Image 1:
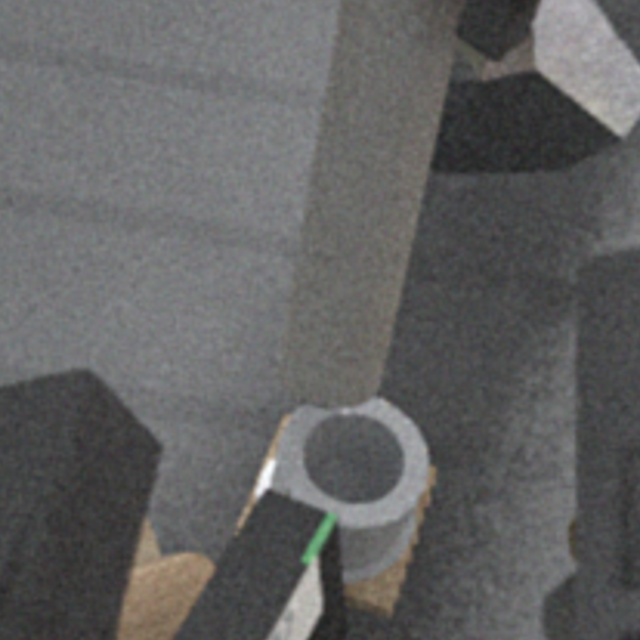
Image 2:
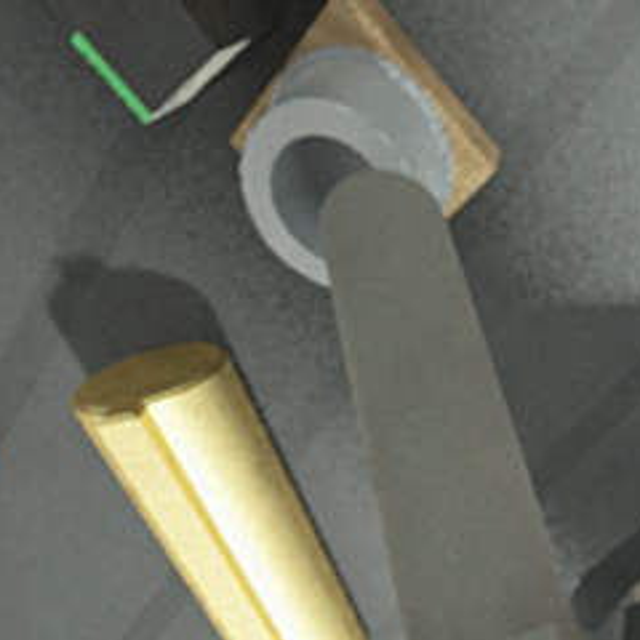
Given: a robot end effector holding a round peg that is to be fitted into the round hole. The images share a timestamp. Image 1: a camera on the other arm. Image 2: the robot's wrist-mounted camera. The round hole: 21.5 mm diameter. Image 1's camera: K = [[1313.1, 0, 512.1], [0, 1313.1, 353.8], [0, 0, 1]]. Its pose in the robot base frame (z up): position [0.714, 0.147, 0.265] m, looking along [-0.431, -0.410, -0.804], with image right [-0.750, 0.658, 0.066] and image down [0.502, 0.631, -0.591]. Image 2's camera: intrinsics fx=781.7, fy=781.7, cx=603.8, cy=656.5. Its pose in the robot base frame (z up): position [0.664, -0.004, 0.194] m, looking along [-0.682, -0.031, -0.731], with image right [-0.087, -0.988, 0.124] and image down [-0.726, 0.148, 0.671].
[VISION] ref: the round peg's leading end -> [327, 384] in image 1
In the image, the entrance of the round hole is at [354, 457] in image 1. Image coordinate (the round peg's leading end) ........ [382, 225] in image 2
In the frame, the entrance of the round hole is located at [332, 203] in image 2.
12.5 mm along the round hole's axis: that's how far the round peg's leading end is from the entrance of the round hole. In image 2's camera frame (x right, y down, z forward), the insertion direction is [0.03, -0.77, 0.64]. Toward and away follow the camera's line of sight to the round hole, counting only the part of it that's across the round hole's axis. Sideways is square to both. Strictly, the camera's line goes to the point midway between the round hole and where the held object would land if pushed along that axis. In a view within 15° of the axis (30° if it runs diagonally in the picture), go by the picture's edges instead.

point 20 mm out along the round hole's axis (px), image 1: [371, 409]
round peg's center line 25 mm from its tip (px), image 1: [348, 279]
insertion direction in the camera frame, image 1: [-0.26, 0.53, 0.80]
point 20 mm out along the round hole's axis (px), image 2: [300, 252]
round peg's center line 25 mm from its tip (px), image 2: [409, 326]
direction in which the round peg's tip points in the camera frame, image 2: [-0.29, -0.86, 0.43]
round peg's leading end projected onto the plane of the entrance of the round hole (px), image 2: [397, 196]
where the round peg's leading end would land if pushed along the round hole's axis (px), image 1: [318, 415]
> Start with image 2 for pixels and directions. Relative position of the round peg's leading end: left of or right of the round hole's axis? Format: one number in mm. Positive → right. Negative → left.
+8.2
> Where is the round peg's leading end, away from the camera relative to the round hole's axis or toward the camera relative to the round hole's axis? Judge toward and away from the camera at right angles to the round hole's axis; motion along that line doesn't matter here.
toward
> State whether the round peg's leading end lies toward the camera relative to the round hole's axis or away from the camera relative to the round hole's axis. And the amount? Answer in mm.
toward, 8.9 mm
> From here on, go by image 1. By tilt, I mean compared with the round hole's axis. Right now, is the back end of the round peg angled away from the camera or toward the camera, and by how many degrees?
Away from the camera, 22.4 degrees
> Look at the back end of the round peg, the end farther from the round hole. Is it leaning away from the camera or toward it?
Away
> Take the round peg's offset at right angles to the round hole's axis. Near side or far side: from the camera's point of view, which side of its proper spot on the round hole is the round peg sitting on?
Far side
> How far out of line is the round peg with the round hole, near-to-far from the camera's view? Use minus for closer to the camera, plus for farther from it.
+7.2 mm
